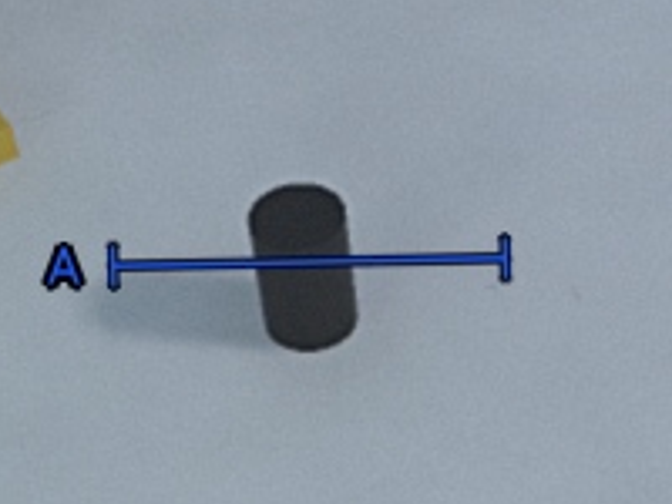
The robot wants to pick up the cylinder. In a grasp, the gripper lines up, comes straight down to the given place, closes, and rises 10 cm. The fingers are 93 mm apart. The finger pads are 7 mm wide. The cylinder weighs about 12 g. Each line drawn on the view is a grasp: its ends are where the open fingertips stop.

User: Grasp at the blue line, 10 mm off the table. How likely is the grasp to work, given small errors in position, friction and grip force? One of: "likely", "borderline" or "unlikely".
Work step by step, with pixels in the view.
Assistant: Open fingertips: (113, 266) and (504, 258)
Way in: clear.
The fingers overlap it by 23 mm from their tips.
Width at the pads: 21 mm
Once gripped, the pads press on it about 5° from head-on.
Weight: about 12 g
Center of mass: (304, 268), 9 mm horizontally from the middle of where it's gripped
The pads can hold that.
Answer: likely
